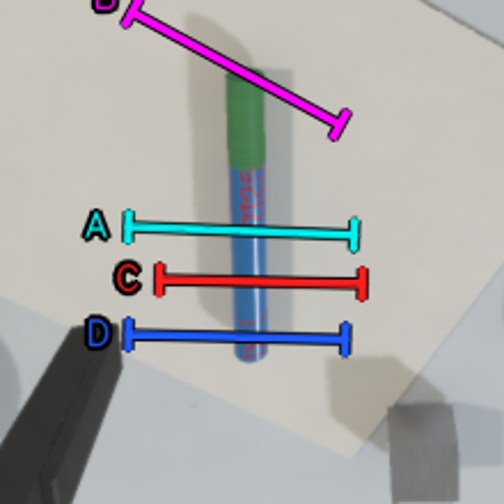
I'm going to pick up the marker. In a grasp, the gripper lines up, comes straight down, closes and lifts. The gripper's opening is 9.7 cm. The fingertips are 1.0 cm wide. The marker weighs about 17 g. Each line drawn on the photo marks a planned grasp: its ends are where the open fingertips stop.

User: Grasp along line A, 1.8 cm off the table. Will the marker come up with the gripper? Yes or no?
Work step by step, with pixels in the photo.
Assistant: Open fingertips: [128, 226] and [354, 235]
Way in: clear.
Between the pads: nothing. They close 0.2 cm short of it.
Answer: No
